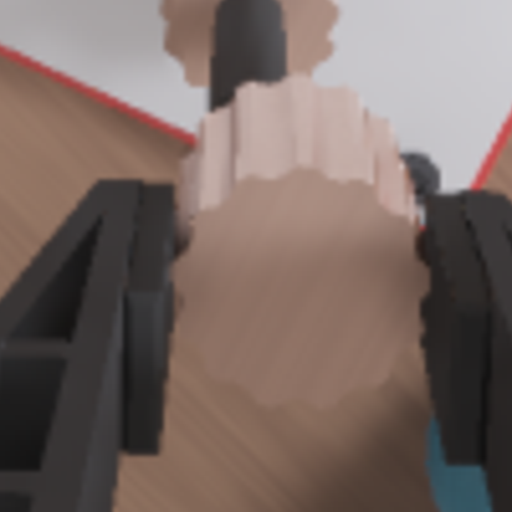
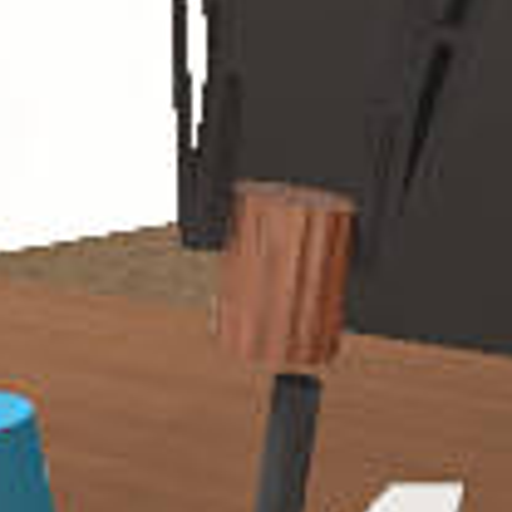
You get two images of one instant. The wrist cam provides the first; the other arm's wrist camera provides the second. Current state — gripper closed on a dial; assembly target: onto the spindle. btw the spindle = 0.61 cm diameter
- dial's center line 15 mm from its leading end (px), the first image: [299, 266]
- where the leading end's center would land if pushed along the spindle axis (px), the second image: [270, 370]
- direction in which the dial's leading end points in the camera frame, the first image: [0.02, -0.23, 0.97]
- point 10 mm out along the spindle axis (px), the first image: [247, 177]
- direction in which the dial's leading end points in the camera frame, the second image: [-0.19, 0.91, 0.37]
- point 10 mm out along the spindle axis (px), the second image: [310, 302]

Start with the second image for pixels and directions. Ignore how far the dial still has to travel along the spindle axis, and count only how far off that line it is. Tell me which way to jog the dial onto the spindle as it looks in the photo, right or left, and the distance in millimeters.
Right, 3.6 millimeters

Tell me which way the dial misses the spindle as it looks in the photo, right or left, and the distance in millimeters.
Left, 3.6 millimeters
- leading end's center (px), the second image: [274, 345]
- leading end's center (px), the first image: [294, 182]
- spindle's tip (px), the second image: [298, 380]
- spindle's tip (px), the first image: [248, 132]
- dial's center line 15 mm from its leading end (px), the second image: [290, 226]
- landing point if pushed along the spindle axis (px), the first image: [293, 168]

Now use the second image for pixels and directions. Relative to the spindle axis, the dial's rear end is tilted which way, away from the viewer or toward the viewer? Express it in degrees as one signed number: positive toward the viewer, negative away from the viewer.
-1

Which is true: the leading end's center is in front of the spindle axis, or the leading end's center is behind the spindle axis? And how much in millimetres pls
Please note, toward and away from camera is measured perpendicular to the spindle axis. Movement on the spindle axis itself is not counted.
behind, 2.1 mm

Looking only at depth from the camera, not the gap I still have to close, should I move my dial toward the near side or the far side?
Toward the near side.

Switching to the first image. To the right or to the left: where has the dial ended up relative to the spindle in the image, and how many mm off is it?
To the right, 3.1 mm
